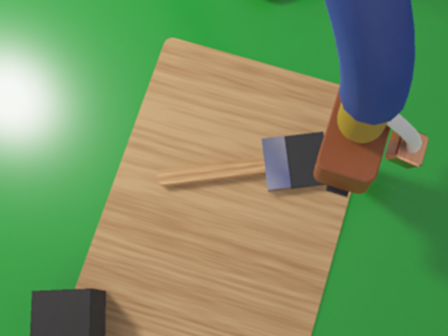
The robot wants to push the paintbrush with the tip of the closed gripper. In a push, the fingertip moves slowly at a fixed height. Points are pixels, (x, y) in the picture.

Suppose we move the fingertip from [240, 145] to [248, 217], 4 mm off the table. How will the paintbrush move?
It slides, and turns counterclockwise by about 45° (seen from above).
